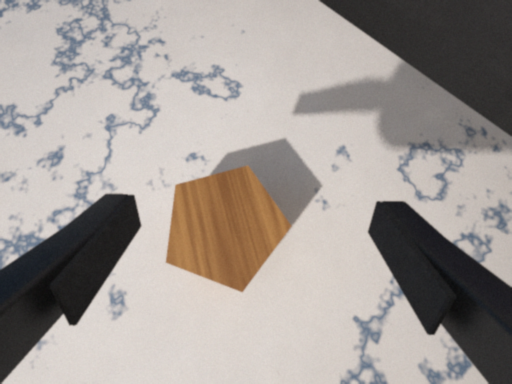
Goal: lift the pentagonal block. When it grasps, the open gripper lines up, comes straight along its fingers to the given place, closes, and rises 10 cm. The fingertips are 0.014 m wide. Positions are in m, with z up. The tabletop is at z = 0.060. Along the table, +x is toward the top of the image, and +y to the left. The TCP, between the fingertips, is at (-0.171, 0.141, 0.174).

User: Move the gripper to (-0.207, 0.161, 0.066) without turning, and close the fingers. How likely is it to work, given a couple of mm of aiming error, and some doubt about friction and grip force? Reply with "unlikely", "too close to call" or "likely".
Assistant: unlikely

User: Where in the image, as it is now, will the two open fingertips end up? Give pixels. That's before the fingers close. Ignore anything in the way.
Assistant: (168, 290) and (286, 293)

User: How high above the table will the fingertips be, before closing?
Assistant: 0.006 m

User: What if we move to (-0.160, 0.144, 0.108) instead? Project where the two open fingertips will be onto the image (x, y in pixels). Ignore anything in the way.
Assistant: (180, 215) and (318, 219)
